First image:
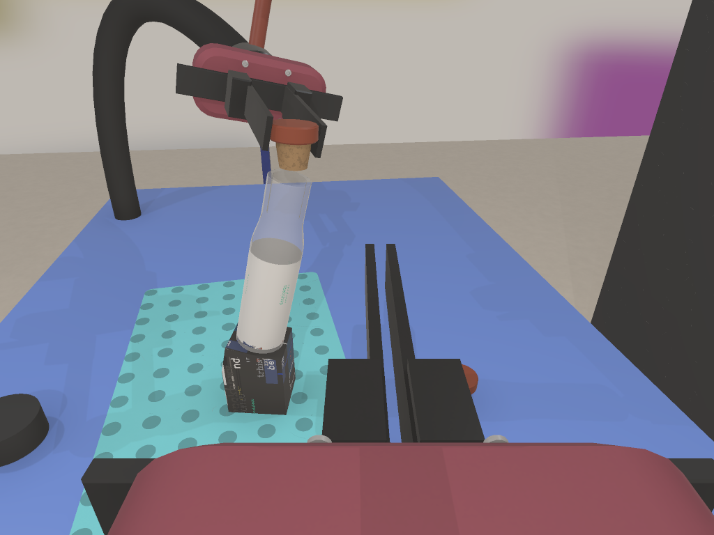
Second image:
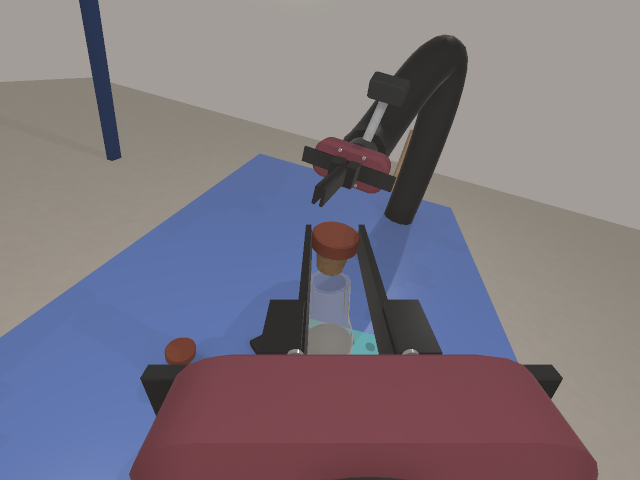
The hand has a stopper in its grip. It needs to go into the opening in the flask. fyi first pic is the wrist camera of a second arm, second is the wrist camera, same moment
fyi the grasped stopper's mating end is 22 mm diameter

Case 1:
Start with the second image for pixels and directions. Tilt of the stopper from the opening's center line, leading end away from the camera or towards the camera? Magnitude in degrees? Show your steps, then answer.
Leading end at [329, 267]
20 mm back along its center line: [334, 243]
If it were straight, that would be at [330, 241]
The difference has a component of 1.4 px towards the camera
At about 0.73 px/mm, that's 1.4 / 0.73 = 1.9 mm
Its back end leans asin(1.9 / 20) = 5° that way, so its leading end points away from the camera
Final answer: away, 5°
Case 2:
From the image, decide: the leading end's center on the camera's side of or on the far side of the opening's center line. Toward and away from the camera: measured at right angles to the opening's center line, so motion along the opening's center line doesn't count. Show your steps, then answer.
The second image: leading end at [329, 267], opening at [329, 281]
The first image: leading end at [293, 167], opening at [289, 177]
Let g be the gap along the axis, d the offset away from the second image's camera, and s the offset to the right in the second image
s ≈ 0.1 mm
In the second image it looks 9.5 mm out along the axis: 0.81 g + 0.58 d = 9.5
In the first image it looks 7.1 mm out along the axis: 0.94 g - 0.33 d - 0.08 s = 7.1
Solving: g = 8.9 mm, d = 3.9 mm
Final answer: far side
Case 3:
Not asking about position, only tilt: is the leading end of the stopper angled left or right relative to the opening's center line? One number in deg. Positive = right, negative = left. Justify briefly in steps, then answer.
Leading end at [329, 267]
20 mm back along its center line: [334, 243]
If it were straight, that would be at [330, 241]
The difference has a component of 4.6 px right
At about 1.55 px/mm, that's 4.6 / 1.55 = 3.0 mm
Its back end leans asin(3.0 / 20) = 9° that way, so its leading end points left
Final answer: -9
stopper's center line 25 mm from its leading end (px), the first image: [293, 127]
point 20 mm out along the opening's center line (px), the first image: [295, 148]
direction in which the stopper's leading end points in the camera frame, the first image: [-0.07, 0.89, 0.45]
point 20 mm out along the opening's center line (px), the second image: [329, 256]
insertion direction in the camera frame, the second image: [0.00, 0.88, 0.47]
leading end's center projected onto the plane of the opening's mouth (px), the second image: [329, 277]
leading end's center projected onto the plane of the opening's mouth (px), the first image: [290, 180]
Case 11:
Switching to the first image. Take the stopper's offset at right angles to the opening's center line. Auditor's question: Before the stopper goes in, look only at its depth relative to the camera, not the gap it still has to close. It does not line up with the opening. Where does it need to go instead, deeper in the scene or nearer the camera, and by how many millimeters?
Deeper in the scene, 3.8 mm
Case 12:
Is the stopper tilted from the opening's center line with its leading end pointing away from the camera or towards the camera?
towards
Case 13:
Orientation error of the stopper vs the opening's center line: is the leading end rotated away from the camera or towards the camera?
towards
